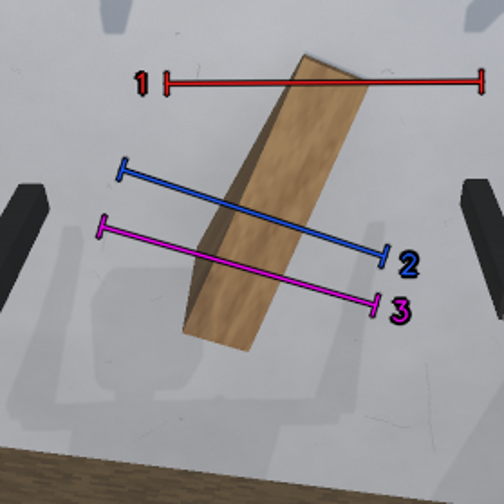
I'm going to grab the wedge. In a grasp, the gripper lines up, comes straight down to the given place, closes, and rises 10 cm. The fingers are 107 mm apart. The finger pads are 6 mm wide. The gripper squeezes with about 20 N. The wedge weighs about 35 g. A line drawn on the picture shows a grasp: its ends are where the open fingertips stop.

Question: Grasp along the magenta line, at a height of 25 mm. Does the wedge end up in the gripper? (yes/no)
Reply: yes
